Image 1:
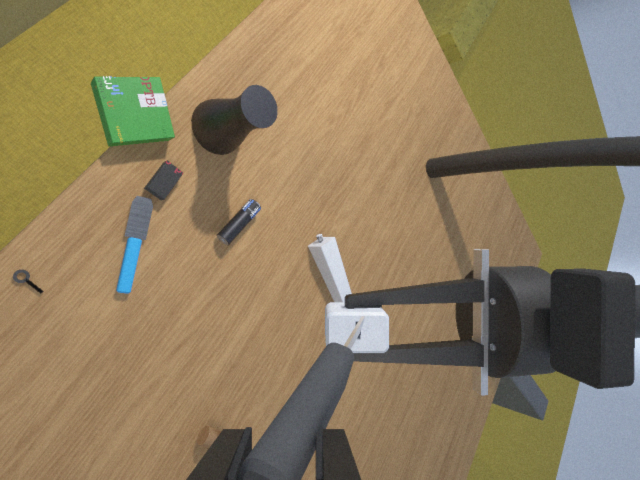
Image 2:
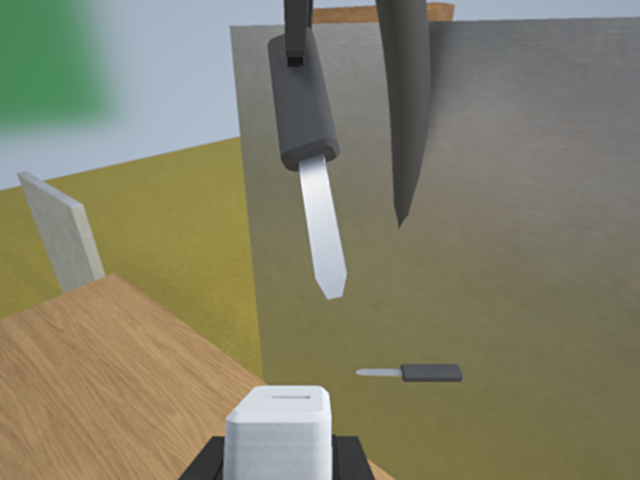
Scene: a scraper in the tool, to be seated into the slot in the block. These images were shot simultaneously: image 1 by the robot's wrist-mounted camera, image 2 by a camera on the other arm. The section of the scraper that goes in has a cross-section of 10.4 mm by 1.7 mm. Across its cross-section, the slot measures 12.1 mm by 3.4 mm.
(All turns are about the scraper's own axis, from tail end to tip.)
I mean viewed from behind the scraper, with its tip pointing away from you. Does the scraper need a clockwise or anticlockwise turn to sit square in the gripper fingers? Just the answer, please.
anticlockwise

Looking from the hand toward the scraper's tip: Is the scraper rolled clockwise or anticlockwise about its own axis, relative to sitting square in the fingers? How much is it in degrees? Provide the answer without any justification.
15° clockwise
